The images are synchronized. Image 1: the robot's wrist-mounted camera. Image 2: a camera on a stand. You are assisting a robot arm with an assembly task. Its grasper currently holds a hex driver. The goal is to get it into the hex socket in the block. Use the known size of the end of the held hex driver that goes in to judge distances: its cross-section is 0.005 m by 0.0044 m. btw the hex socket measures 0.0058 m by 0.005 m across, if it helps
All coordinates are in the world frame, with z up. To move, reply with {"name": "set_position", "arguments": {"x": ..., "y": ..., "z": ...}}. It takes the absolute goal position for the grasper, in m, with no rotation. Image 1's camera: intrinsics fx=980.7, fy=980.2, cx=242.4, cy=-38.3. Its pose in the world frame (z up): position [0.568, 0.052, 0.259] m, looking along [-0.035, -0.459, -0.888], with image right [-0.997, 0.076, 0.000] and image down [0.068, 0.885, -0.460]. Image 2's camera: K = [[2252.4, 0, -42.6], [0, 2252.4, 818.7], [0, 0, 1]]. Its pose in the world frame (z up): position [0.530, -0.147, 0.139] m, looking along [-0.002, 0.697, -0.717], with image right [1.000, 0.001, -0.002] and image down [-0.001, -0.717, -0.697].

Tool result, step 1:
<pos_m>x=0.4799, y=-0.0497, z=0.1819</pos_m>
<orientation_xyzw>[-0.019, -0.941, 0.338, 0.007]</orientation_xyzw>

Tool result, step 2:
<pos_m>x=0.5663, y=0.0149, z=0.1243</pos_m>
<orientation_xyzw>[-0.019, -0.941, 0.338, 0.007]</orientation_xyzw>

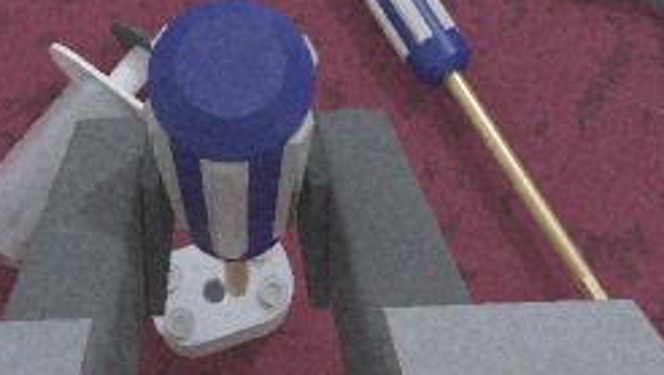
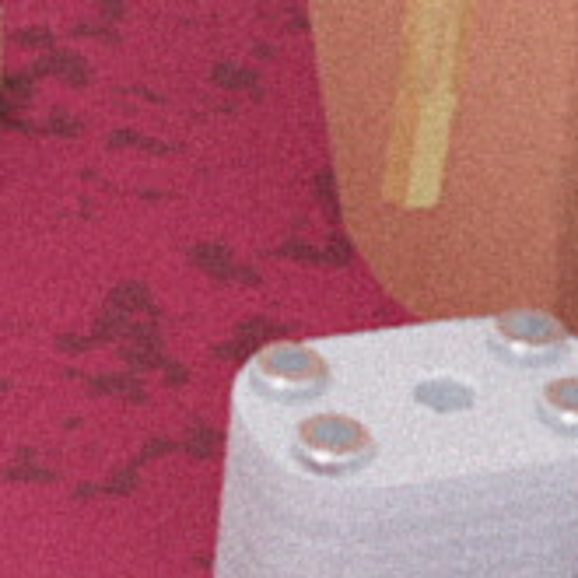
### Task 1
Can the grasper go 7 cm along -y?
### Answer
{"name": "set_position", "arguments": {"x": 0.5663, "y": -0.0551, "z": 0.1243}}

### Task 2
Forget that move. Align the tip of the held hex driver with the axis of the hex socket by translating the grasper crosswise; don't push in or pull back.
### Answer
{"name": "set_position", "arguments": {"x": 0.5716, "y": 0.0128, "z": 0.1243}}
